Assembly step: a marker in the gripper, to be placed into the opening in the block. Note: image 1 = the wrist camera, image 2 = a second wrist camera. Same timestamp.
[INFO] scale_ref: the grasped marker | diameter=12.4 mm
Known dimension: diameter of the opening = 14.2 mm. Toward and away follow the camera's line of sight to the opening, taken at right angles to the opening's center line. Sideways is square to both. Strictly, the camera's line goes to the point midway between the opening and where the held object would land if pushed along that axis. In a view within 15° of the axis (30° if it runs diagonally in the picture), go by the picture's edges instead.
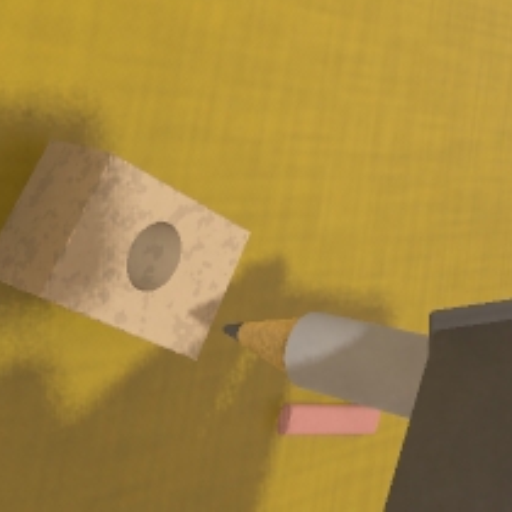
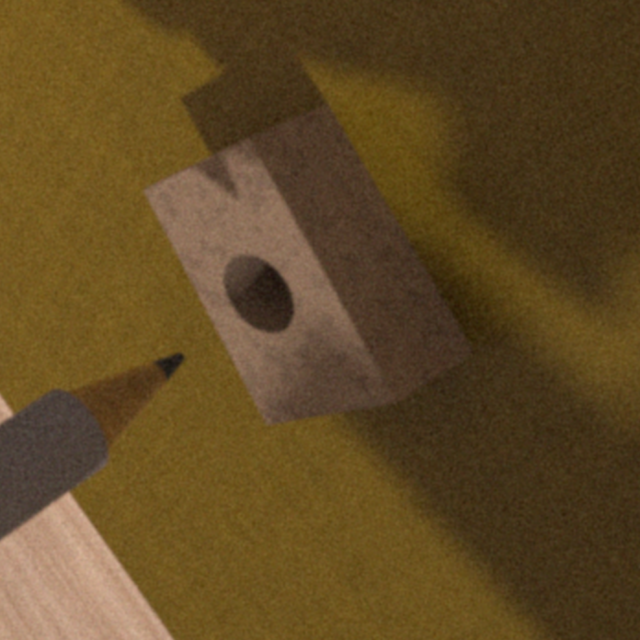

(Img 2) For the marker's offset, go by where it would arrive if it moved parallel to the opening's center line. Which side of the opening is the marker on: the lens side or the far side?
the lens side
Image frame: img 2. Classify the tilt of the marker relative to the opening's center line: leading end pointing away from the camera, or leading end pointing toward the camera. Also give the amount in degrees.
toward, 4.1°
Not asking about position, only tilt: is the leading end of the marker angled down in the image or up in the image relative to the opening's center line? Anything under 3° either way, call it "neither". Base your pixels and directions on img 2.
up
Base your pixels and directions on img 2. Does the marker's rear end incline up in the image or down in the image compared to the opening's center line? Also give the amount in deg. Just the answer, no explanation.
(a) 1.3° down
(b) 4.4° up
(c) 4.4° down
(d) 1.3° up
c
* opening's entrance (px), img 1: (154, 256)
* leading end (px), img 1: (225, 328)
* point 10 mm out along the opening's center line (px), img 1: (186, 266)
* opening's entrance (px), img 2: (257, 293)
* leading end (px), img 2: (181, 356)
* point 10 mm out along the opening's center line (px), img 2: (218, 314)
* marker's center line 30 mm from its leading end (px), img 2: (38, 454)
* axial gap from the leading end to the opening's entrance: 28.3 mm
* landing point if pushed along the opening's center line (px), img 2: (298, 292)
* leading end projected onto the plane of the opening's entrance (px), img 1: (130, 294)
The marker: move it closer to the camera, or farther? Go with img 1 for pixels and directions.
Farther
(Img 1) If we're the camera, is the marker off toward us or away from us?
toward us
